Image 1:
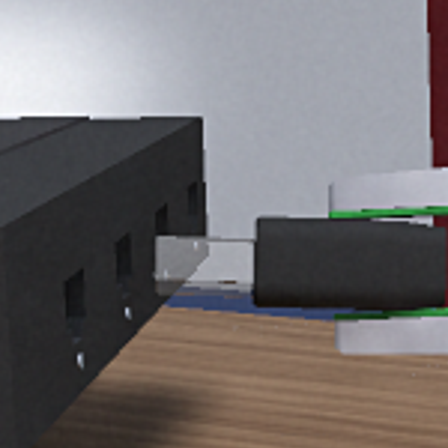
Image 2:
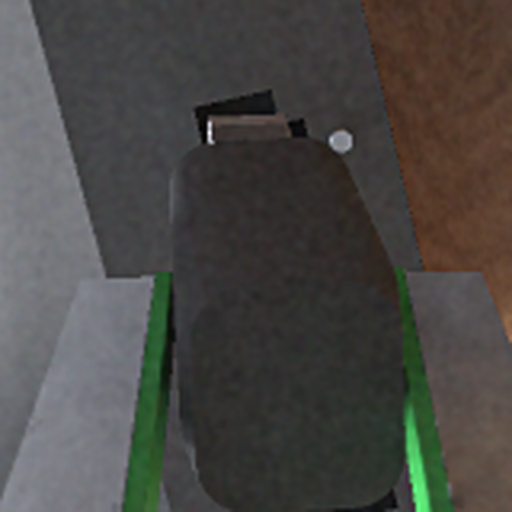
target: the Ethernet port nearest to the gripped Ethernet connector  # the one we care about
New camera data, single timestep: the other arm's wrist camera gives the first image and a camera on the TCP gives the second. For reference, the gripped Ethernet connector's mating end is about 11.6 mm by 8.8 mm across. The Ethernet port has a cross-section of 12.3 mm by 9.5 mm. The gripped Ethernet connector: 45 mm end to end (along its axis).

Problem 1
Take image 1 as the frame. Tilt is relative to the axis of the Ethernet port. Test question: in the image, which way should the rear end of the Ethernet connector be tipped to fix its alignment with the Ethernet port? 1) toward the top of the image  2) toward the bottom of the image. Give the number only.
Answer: 1
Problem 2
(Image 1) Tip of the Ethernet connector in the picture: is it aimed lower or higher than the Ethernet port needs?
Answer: higher
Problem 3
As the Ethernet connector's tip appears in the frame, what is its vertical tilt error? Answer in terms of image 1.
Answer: Tip tilted up
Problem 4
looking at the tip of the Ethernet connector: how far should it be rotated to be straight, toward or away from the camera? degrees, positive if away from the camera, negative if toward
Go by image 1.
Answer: +7.1°
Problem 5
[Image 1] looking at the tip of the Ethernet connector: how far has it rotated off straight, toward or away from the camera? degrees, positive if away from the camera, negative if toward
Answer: -7.1°
